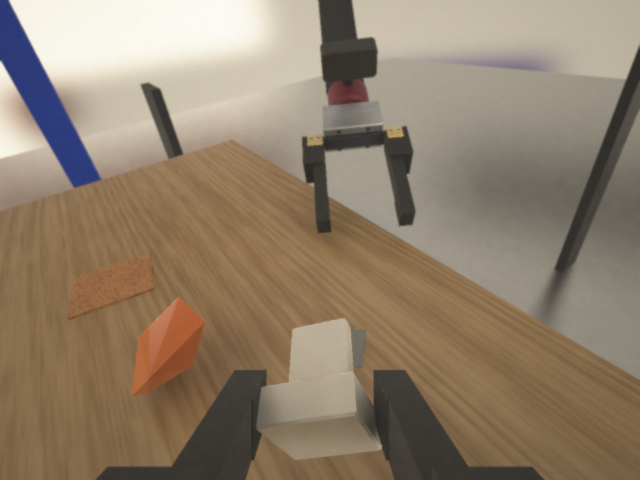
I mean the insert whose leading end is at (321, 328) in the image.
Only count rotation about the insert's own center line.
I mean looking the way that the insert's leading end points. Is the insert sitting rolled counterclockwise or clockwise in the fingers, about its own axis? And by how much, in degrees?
Counterclockwise, 20 degrees
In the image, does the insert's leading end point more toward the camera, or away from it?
Away
